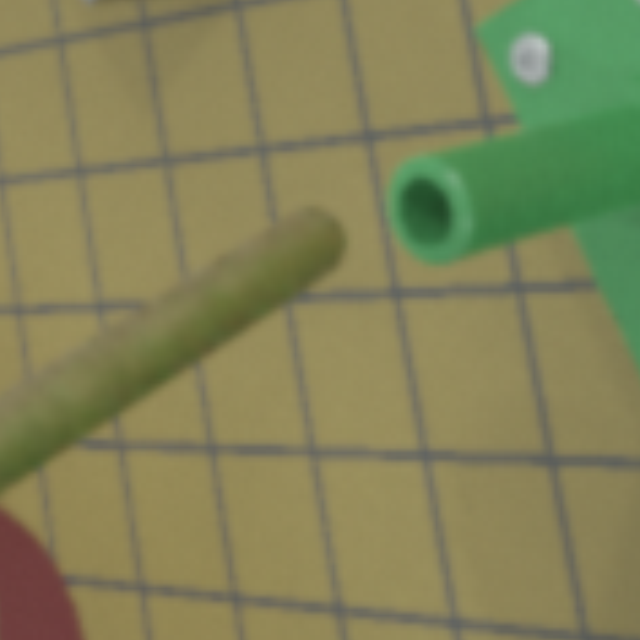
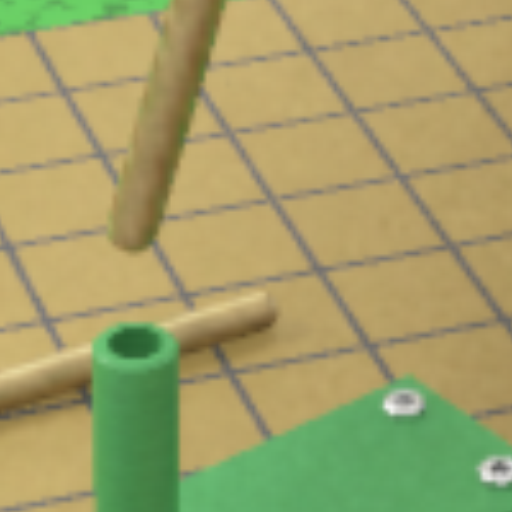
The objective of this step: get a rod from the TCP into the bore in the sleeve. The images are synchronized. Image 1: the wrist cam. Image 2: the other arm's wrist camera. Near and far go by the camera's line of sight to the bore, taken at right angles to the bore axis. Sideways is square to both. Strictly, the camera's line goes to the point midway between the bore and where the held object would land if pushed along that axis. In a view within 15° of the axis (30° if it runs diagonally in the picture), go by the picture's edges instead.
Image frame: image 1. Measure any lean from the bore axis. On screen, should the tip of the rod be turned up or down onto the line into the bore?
down
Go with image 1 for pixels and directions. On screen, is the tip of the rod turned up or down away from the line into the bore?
up
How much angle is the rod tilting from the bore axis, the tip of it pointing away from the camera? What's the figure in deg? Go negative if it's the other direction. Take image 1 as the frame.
-6
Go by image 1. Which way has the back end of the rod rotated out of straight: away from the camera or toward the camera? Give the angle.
Away from the camera, 6°
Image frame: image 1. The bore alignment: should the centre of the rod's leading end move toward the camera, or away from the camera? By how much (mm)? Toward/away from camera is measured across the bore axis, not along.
Away, 0.4 mm
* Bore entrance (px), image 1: (425, 211)
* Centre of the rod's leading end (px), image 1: (333, 228)
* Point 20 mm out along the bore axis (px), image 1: (223, 268)
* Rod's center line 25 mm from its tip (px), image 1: (49, 412)
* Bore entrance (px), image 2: (134, 343)
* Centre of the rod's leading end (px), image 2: (126, 248)
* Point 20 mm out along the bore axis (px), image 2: (133, 147)
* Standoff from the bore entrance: 9.8 mm
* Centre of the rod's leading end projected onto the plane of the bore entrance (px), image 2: (127, 342)
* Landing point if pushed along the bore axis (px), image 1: (426, 202)
